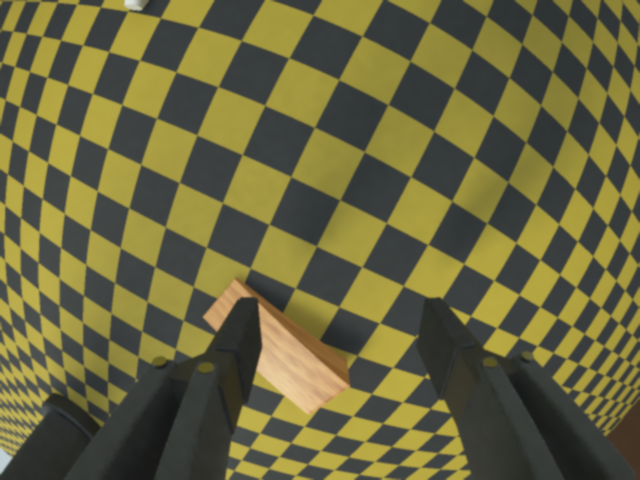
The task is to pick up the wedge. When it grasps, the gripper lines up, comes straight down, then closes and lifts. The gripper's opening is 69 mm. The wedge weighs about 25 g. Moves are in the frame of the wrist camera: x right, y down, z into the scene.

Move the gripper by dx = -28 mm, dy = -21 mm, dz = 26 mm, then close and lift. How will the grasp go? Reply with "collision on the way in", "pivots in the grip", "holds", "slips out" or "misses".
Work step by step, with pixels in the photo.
Open fingertips: (217, 268) and (352, 271)
Their height above the table: 11 mm
Way in: clear.
Between the pads: nothing. They close 8 mm short of it.
Answer: misses

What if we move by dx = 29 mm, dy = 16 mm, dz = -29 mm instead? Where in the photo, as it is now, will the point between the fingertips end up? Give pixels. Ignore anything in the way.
(427, 386)

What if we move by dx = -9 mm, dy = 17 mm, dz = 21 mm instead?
(320, 346)

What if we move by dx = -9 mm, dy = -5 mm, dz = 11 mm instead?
(319, 309)

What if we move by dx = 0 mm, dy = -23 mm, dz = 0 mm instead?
(342, 272)

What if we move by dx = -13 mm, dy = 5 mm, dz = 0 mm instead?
(311, 336)

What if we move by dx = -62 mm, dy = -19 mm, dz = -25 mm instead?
(173, 286)

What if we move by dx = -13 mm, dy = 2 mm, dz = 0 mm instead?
(310, 330)

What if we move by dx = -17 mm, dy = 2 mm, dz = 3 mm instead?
(301, 328)
